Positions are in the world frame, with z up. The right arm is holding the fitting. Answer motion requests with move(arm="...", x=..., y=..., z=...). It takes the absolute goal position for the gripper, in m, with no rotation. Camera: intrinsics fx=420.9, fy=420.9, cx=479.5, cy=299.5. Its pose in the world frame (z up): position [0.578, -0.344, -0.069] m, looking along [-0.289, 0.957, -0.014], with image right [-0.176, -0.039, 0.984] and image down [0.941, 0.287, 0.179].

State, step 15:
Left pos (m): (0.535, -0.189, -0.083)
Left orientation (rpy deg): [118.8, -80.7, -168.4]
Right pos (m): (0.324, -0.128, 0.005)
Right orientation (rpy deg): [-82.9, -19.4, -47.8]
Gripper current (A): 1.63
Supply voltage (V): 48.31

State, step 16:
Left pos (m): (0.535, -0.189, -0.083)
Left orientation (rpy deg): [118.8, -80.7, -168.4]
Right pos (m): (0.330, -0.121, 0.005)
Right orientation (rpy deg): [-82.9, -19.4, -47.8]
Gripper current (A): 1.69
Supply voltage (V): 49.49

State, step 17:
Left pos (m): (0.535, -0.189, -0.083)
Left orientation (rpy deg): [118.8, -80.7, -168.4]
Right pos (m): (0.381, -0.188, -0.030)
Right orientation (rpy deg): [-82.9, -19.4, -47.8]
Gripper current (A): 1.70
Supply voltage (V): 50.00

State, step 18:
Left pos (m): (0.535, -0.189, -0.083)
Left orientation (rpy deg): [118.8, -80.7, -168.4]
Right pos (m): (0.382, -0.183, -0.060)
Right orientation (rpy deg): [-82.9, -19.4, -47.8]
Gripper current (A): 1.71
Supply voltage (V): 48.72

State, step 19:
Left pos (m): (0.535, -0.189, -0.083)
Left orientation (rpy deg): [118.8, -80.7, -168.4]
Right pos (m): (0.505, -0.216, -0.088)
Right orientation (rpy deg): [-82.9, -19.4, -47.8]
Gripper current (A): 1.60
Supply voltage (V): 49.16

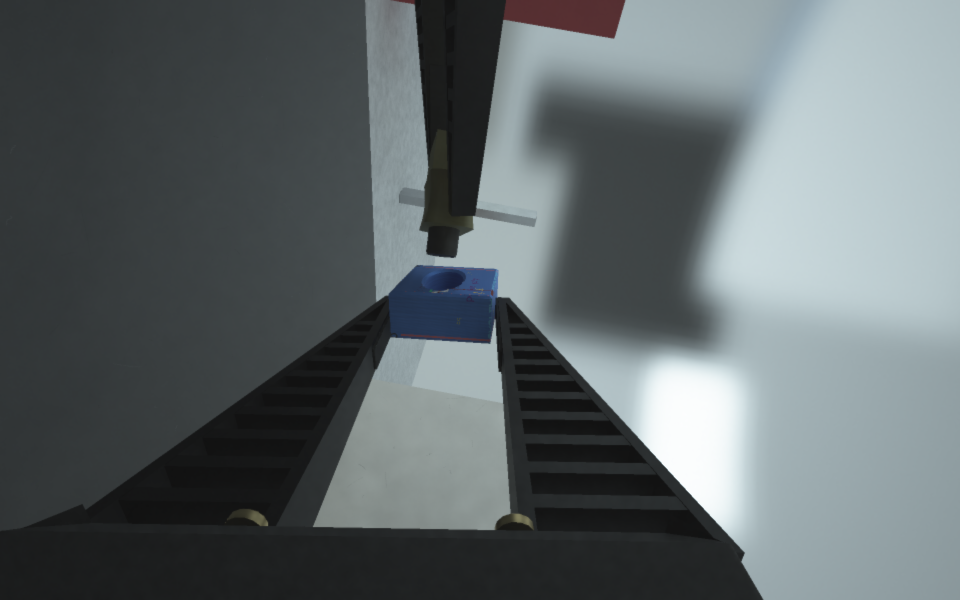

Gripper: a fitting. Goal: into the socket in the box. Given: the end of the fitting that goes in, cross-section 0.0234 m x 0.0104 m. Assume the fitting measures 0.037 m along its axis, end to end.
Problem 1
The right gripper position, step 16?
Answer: (0.330, -0.121, 0.005)
